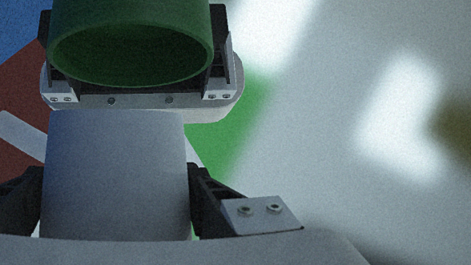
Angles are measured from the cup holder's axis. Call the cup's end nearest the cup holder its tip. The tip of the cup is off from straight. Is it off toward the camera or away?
toward
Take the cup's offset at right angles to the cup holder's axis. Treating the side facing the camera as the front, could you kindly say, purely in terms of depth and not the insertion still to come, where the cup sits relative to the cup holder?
Behind it
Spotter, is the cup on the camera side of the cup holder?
No
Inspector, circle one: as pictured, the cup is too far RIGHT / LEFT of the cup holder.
Left
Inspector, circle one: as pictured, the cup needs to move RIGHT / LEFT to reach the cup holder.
Right
